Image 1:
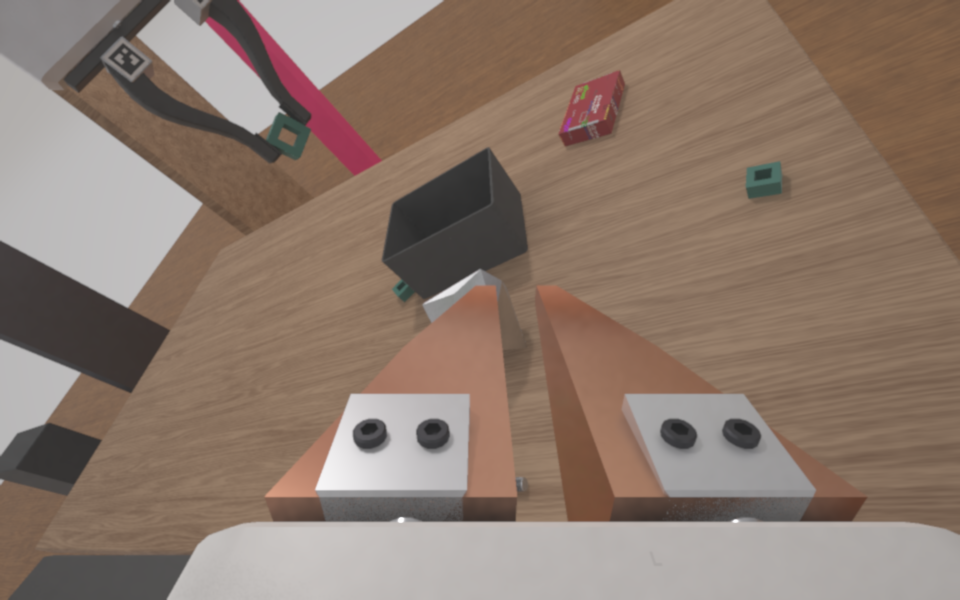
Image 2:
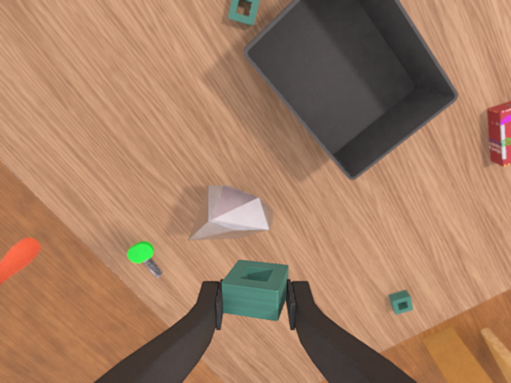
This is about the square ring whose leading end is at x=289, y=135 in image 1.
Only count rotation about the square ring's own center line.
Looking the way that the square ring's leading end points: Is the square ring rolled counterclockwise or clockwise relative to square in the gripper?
Clockwise

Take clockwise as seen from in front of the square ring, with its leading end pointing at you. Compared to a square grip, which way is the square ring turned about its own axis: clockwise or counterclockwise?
Counterclockwise
